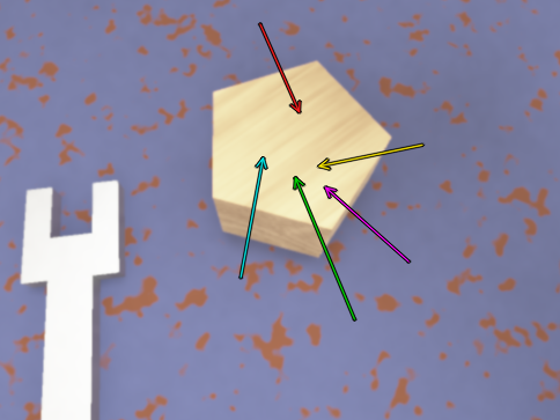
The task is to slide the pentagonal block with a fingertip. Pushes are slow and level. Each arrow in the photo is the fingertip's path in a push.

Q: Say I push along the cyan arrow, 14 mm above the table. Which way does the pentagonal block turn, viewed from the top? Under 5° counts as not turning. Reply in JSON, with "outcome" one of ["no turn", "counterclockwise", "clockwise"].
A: {"outcome": "clockwise"}

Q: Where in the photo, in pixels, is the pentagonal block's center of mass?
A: [290, 163]
